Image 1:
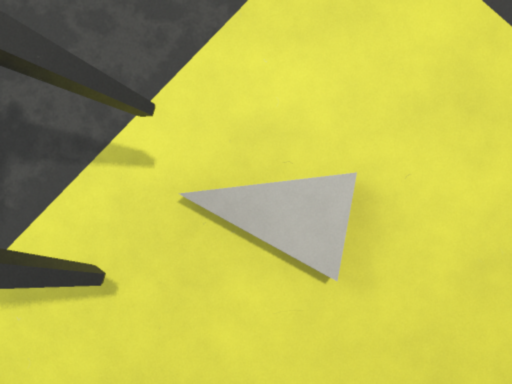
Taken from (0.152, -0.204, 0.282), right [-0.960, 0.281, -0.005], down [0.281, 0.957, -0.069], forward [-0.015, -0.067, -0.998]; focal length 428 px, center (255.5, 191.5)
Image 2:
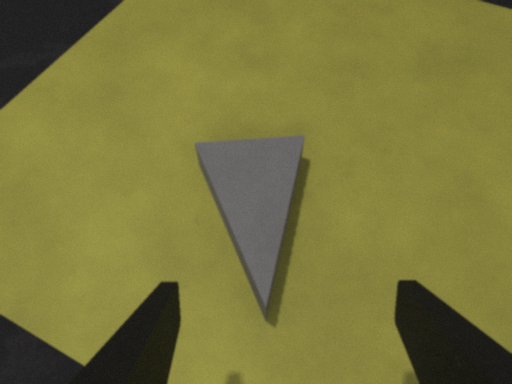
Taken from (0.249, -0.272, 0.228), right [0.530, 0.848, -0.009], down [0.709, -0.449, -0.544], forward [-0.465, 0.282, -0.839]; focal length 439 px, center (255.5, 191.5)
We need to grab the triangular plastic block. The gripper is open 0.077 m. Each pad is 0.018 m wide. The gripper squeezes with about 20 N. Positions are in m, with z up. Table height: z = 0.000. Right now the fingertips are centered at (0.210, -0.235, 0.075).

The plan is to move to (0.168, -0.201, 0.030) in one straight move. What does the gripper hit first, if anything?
Nothing

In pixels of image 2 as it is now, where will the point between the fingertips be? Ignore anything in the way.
(292, 227)

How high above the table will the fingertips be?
0.030 m

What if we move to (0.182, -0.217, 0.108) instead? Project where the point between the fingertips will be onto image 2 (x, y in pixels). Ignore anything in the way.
(292, 169)

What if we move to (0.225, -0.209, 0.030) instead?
(351, 332)
